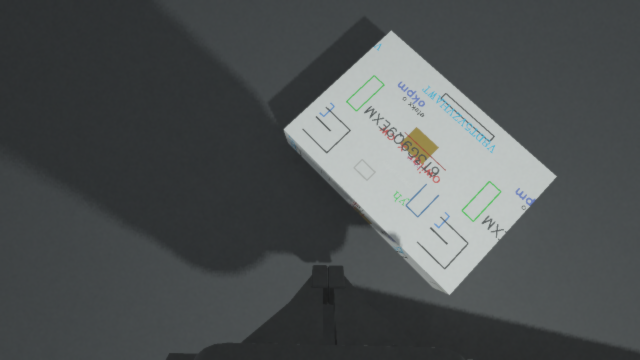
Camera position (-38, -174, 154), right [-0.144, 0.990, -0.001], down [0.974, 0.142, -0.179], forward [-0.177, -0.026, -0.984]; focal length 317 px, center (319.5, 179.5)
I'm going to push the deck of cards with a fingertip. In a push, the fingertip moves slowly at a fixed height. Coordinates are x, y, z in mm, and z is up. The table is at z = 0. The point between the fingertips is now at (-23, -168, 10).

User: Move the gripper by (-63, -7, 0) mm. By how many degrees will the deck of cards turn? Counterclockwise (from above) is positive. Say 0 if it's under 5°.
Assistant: -23

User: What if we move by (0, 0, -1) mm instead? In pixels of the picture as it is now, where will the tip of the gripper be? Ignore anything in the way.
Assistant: (327, 273)

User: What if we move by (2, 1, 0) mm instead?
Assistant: (329, 278)
